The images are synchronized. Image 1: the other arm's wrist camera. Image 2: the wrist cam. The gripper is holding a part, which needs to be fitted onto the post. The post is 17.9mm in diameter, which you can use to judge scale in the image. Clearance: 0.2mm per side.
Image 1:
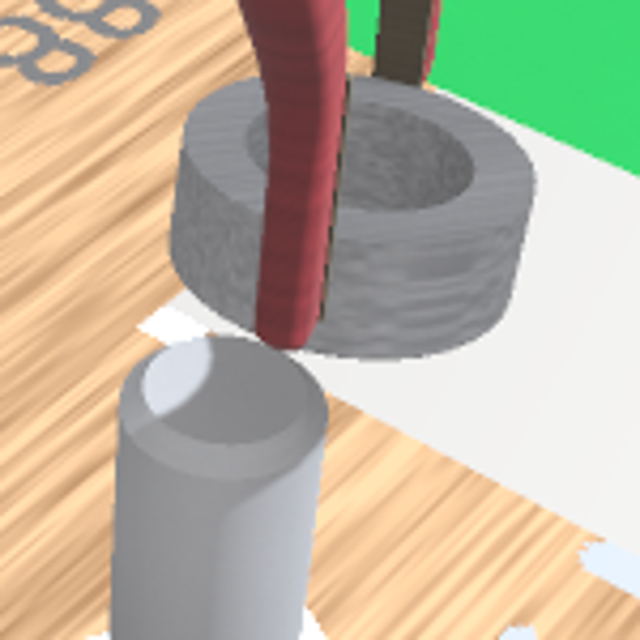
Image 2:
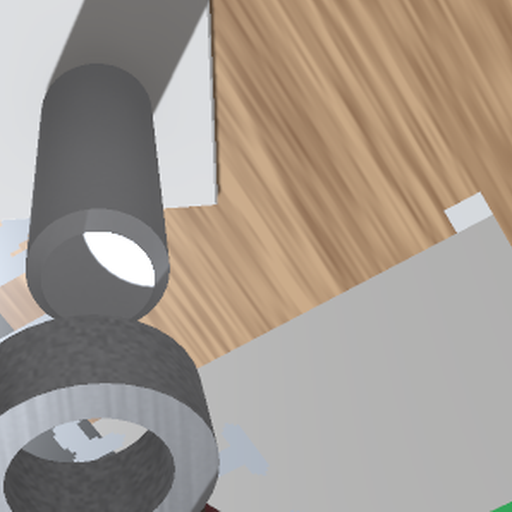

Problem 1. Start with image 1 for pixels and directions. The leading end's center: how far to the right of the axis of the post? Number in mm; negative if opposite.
8.4
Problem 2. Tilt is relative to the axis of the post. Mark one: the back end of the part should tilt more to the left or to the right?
left
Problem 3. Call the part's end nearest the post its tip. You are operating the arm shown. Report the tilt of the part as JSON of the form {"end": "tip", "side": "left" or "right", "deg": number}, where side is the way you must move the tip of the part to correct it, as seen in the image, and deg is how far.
{"end": "tip", "side": "right", "deg": 3}
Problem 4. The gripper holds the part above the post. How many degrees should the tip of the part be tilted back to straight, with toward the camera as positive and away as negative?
-8°
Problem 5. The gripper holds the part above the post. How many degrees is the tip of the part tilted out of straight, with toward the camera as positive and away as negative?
+8°
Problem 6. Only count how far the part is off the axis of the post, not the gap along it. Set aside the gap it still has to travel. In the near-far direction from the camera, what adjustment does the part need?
Move it nearer the camera.
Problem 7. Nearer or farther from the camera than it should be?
farther
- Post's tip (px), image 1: (224, 388)
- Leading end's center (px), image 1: (339, 265)
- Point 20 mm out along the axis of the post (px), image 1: (240, 199)
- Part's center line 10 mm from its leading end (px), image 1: (358, 157)
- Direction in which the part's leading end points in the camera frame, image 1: [-0.11, 0.84, 0.53]
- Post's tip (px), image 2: (97, 280)
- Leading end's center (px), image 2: (81, 406)
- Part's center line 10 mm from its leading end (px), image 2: (89, 476)
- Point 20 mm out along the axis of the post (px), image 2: (98, 388)
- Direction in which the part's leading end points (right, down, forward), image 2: [-0.13, -0.50, 0.86]
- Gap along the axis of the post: 13.0 mm
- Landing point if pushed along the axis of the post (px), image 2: (82, 337)
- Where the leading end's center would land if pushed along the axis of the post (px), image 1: (324, 384)
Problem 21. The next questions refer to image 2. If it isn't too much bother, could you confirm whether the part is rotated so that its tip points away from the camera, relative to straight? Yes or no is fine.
No
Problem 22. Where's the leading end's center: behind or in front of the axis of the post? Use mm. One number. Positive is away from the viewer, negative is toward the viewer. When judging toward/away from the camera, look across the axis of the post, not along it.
8.3
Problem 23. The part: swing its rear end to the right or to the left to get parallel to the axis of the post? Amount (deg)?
6° left
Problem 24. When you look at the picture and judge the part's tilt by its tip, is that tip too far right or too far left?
The tip is too far left.
